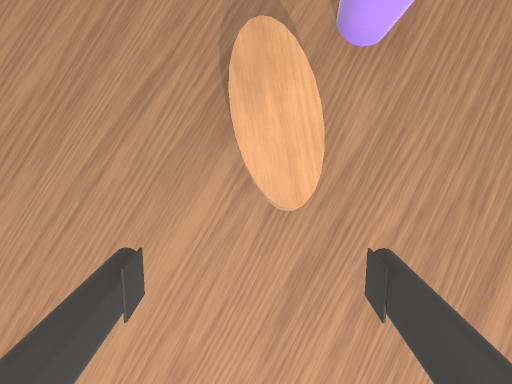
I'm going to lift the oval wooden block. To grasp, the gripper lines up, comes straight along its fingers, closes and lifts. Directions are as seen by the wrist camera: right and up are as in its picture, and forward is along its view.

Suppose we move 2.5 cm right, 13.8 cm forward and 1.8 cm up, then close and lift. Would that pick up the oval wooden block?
No.

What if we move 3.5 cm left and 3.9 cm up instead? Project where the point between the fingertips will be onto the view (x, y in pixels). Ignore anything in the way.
(167, 172)

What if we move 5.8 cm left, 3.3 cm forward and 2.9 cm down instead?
(135, 315)

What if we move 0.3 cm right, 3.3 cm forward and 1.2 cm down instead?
(261, 281)

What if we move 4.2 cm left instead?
(150, 271)

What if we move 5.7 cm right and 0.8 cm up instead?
(400, 250)

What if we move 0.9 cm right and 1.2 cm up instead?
(277, 239)

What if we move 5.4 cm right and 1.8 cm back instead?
(410, 282)
